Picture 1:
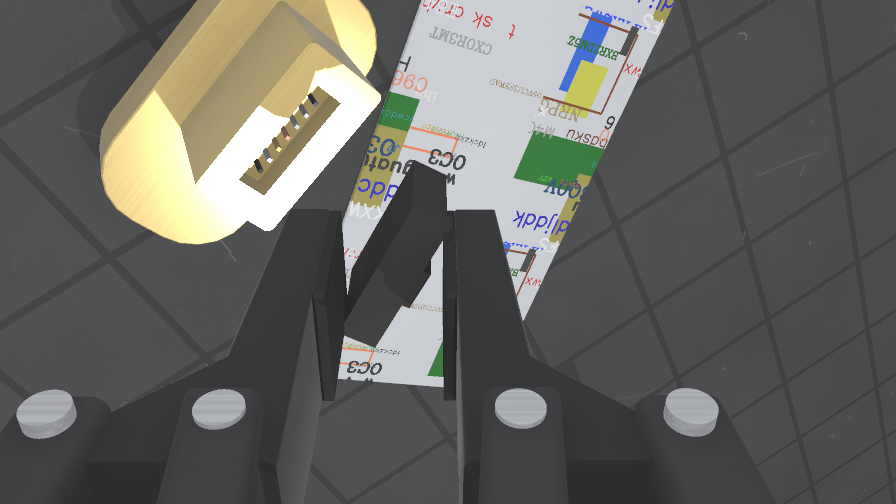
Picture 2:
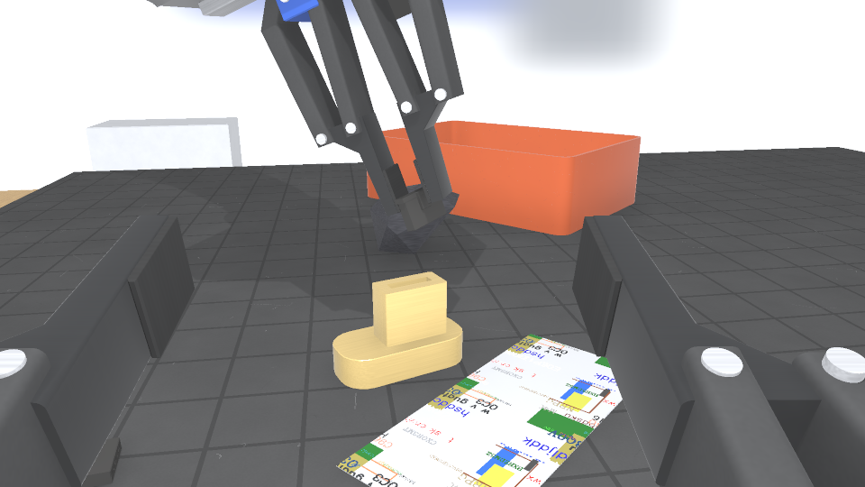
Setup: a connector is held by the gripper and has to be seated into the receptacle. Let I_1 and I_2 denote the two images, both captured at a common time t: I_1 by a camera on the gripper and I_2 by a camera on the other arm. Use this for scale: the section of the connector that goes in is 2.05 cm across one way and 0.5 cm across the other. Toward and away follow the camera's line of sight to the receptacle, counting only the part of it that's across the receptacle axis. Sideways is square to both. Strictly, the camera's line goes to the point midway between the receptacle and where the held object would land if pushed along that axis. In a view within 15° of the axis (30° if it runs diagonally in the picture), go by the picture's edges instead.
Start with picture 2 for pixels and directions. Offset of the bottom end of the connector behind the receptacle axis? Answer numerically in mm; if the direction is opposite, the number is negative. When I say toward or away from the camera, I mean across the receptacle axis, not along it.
-4
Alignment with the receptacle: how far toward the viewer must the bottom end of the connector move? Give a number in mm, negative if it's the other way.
-4
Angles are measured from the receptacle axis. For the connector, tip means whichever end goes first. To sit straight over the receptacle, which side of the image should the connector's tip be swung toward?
Left
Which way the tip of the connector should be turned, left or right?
It should be turned to the left.
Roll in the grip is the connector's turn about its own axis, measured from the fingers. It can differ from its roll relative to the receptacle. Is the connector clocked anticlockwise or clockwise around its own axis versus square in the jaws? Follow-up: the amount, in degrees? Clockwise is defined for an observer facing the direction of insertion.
28° clockwise
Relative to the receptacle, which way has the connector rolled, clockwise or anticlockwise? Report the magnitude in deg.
16° anticlockwise
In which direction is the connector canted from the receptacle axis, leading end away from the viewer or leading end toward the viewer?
Toward
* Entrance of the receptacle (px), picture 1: [289, 141]
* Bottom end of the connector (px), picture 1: [397, 222]
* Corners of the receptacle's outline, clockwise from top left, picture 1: [316, 84], [341, 103], [264, 196], [238, 179]
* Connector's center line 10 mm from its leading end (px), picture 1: [394, 260]
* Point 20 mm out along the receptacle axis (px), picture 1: [316, 194]
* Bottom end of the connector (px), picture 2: [427, 222]
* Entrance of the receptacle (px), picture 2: [409, 282]
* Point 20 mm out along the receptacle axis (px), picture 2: [408, 241]
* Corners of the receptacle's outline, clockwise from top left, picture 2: [386, 284], [426, 276], [432, 280], [391, 288]
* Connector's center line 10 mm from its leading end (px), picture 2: [420, 201]
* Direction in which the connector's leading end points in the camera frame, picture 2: [0.34, 0.92, 0.20]
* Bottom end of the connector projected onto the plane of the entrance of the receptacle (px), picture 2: [428, 285]
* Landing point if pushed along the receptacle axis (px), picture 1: [344, 141]
